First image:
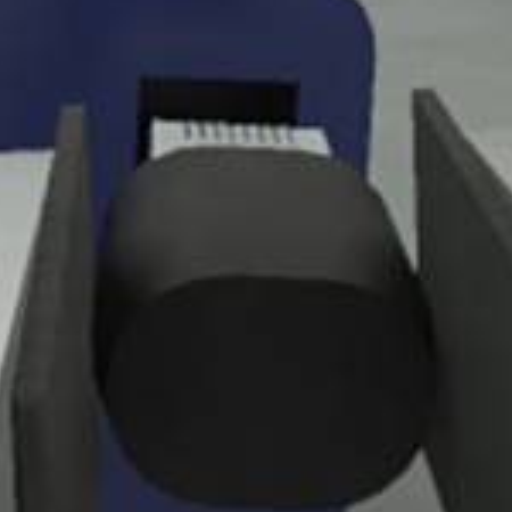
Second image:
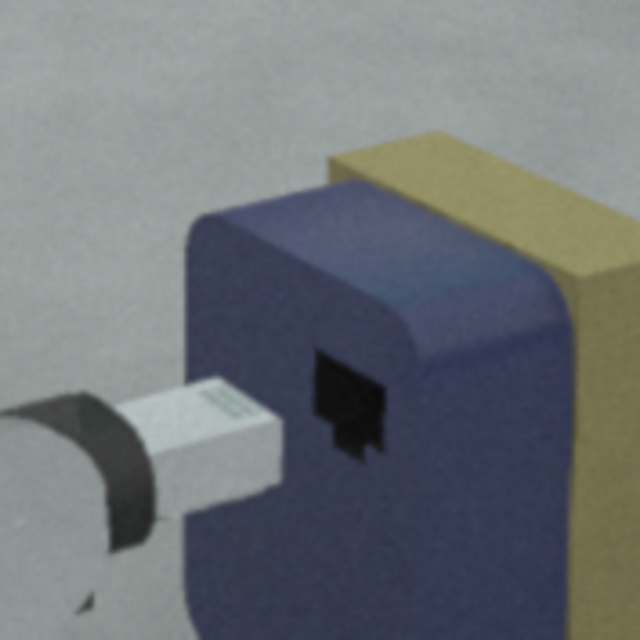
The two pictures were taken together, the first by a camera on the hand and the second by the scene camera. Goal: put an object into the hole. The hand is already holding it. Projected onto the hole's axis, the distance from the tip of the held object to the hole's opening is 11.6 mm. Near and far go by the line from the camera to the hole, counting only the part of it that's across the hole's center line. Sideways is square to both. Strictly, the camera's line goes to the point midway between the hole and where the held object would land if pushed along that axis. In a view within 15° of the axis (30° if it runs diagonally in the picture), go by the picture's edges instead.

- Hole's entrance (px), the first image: (217, 126)
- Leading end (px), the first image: (234, 172)
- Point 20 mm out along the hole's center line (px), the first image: (253, 205)
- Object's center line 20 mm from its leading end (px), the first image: (252, 282)
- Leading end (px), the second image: (250, 429)
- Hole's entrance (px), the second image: (349, 400)
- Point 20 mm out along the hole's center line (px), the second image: (179, 447)
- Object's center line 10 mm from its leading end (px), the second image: (160, 454)
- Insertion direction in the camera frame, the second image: [0.80, -0.10, 0.59]
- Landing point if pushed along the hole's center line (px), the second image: (348, 402)
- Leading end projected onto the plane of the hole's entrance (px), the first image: (214, 129)
